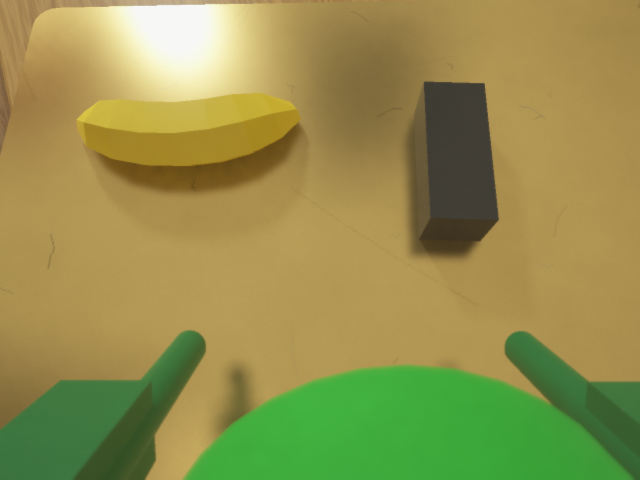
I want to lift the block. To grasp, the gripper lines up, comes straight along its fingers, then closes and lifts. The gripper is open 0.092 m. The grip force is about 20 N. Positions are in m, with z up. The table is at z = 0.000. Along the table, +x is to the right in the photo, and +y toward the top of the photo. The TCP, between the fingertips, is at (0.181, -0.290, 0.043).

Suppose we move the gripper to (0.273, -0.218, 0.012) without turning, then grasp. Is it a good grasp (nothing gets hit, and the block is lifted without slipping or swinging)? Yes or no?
No
